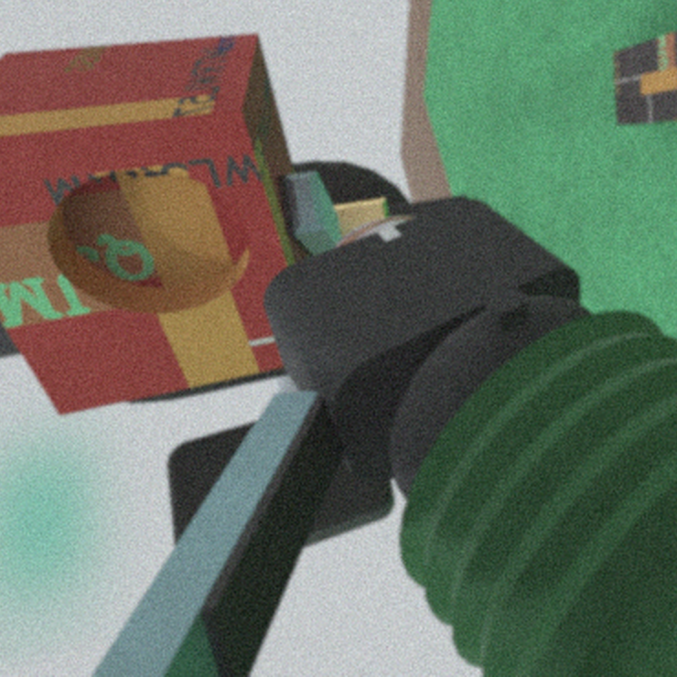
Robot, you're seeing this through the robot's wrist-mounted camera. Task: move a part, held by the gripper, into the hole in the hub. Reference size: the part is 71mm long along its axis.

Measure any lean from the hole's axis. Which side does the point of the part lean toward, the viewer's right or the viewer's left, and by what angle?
The viewer's left, 20°
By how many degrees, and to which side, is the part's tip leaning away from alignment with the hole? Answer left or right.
20 degrees, left
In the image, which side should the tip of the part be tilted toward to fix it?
Right
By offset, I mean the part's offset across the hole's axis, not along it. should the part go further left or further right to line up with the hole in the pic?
further left
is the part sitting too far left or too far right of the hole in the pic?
too far right
